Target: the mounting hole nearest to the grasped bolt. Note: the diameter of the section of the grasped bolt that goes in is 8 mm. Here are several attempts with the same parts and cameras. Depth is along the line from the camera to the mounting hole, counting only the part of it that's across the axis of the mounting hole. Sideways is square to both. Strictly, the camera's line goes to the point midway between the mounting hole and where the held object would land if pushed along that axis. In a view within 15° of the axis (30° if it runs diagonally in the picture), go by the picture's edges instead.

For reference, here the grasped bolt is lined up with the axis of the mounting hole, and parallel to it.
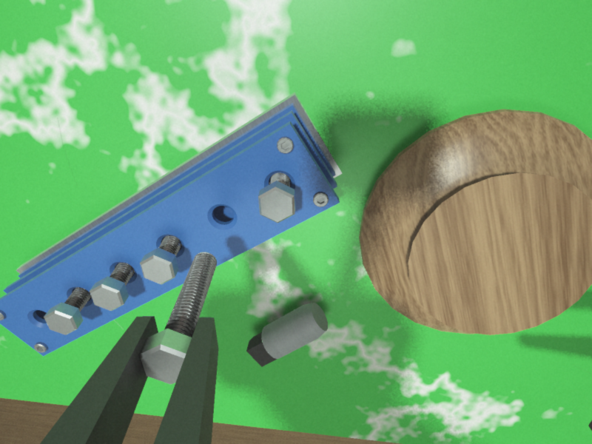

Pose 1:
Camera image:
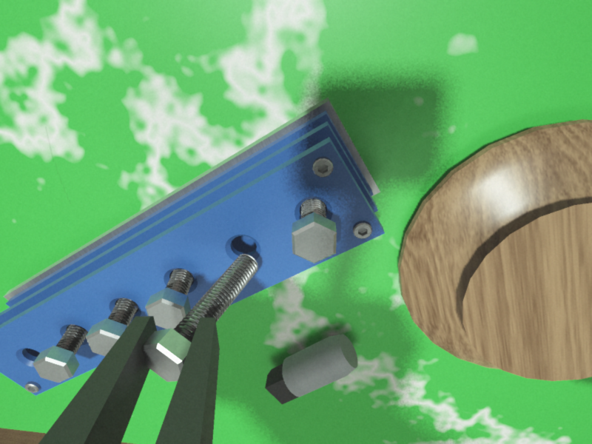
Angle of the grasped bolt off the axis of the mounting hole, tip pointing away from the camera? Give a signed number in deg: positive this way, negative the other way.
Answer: -6

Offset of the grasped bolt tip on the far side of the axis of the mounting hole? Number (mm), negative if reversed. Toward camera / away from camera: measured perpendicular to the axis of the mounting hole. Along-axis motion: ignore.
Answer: 1.9

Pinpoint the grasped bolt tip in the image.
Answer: (248, 263)

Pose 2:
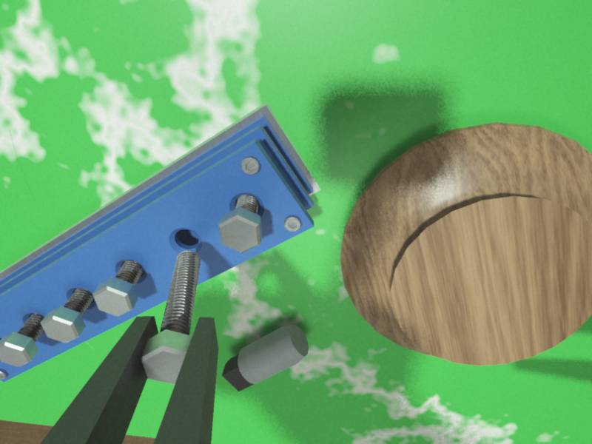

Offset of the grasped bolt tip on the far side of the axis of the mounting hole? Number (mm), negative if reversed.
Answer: -3.5

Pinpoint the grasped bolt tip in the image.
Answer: (188, 259)

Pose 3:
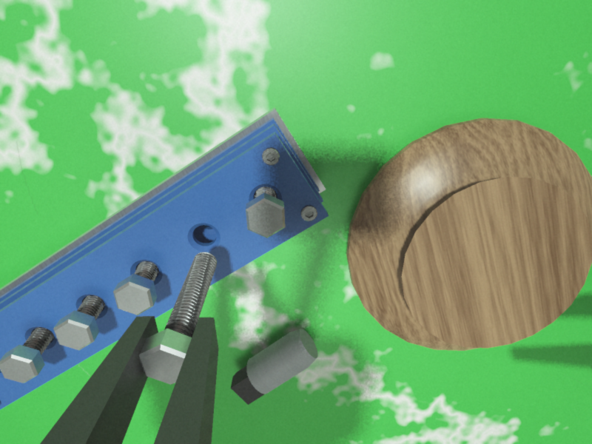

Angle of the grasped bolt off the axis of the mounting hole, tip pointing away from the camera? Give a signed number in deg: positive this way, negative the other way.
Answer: -7

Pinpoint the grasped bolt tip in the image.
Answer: (205, 260)

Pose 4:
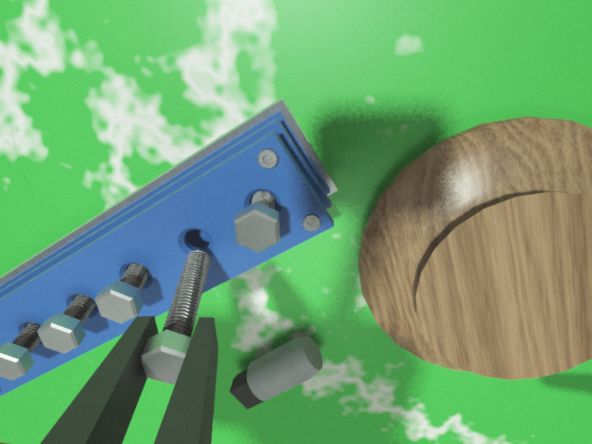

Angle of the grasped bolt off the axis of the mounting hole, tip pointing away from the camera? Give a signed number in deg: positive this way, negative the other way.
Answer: -1

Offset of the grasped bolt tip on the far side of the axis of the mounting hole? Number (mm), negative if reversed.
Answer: 2.8

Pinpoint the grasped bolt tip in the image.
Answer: (199, 259)

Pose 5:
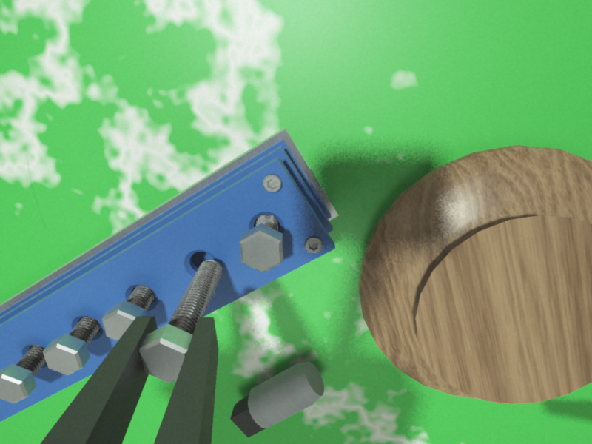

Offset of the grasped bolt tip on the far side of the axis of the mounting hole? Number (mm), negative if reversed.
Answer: -2.5

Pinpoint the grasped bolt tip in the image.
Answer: (211, 269)

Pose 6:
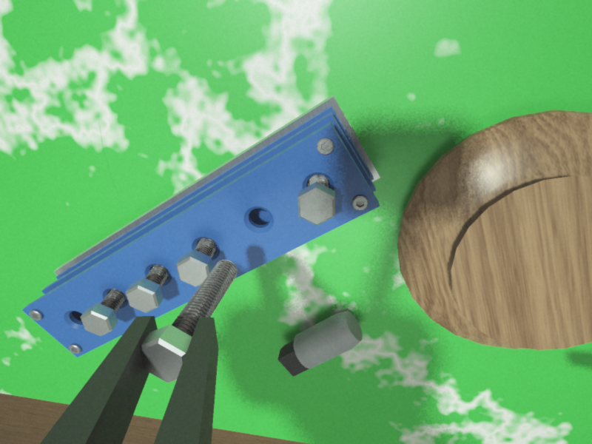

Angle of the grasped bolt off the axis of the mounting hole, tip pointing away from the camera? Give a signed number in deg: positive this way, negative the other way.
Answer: 1

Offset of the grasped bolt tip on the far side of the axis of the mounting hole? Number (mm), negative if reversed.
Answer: 5.9

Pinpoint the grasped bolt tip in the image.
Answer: (227, 268)

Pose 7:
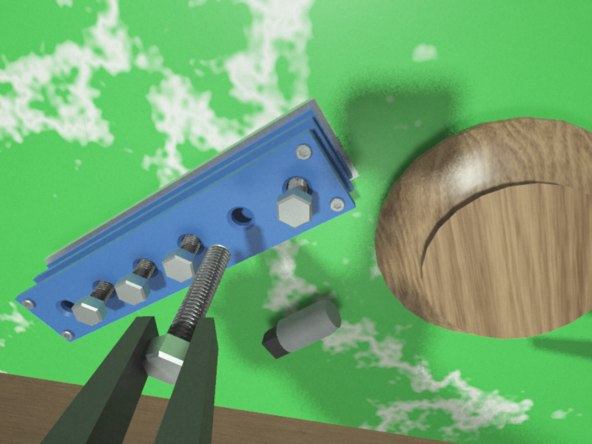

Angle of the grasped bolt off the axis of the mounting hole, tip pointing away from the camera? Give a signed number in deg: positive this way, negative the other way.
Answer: -6

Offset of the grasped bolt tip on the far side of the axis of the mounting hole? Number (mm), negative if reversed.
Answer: -7.6

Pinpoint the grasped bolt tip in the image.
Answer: (219, 252)
